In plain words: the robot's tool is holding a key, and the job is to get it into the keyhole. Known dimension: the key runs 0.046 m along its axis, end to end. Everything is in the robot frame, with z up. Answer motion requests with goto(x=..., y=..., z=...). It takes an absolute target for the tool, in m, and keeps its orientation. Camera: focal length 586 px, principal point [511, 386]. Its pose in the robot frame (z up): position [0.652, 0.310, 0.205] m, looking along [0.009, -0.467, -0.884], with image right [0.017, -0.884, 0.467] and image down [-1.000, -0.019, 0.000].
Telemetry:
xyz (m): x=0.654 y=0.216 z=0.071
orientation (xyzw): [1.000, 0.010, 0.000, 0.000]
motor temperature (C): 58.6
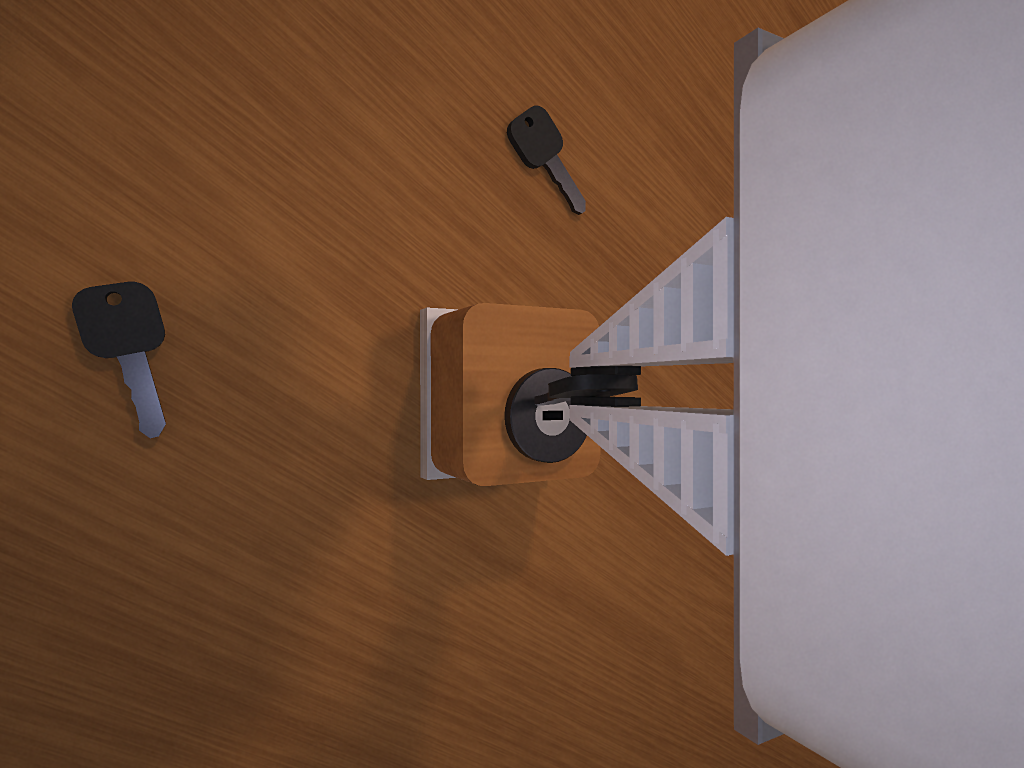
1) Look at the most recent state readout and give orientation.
[1.000, 0.010, 0.000, 0.000]
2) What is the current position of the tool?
x=0.654 y=0.216 z=0.071
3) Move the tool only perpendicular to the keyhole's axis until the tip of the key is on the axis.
goto(x=0.649, y=0.210, z=0.071)
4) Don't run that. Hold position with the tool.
goto(x=0.654, y=0.216, z=0.071)
